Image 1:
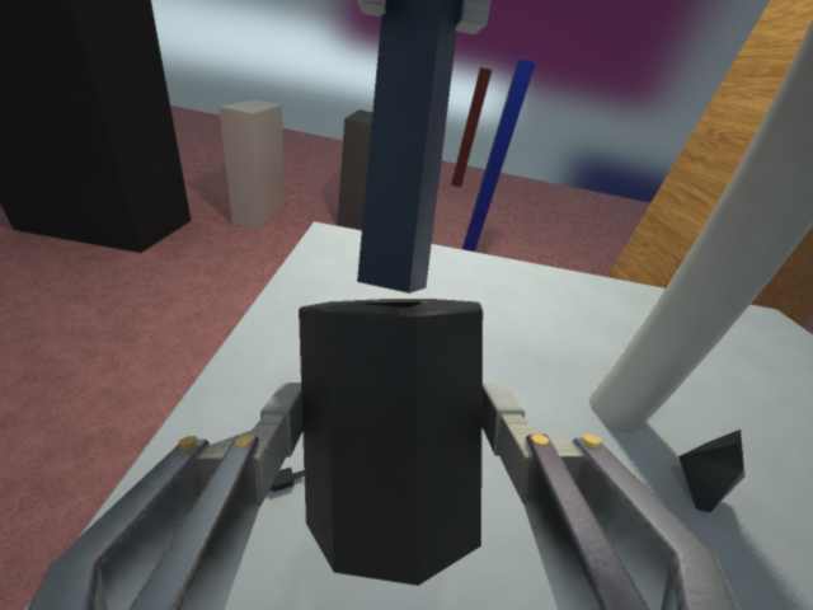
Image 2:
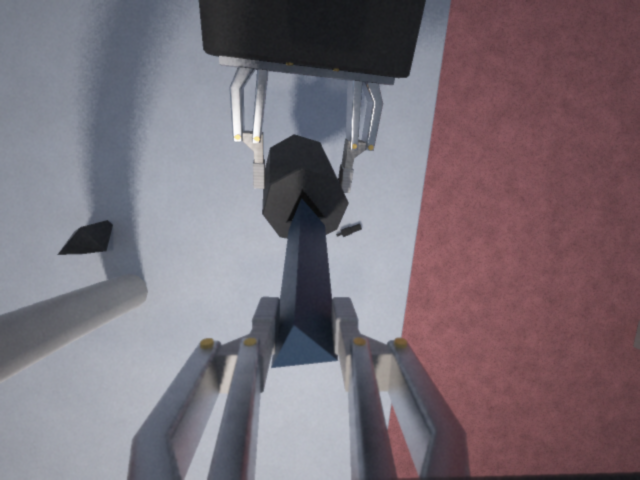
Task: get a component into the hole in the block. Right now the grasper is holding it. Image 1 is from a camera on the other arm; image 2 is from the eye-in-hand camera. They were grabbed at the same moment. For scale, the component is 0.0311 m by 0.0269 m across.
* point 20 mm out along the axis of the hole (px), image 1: [396, 253]
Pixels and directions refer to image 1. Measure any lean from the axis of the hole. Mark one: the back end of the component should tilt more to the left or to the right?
left
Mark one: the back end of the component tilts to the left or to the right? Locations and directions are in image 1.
right
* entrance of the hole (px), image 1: [397, 303]
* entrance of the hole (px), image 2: [304, 210]
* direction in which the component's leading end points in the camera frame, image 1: [-0.11, 0.98, 0.14]
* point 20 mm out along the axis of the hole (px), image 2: [307, 223]
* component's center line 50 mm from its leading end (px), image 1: [411, 160]
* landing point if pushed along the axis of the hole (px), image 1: [397, 303]
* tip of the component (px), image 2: [305, 218]
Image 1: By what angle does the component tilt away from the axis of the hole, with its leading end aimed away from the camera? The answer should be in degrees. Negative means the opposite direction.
3.8
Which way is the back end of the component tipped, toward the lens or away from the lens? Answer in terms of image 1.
Toward the lens
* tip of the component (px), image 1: [397, 287]
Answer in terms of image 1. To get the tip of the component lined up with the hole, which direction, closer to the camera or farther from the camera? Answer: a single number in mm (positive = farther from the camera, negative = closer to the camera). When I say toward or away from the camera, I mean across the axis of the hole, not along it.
-4
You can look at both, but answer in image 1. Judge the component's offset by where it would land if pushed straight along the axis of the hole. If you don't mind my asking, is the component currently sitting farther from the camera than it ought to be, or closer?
farther
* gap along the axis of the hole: 6 mm
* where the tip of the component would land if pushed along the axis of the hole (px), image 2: [304, 214]
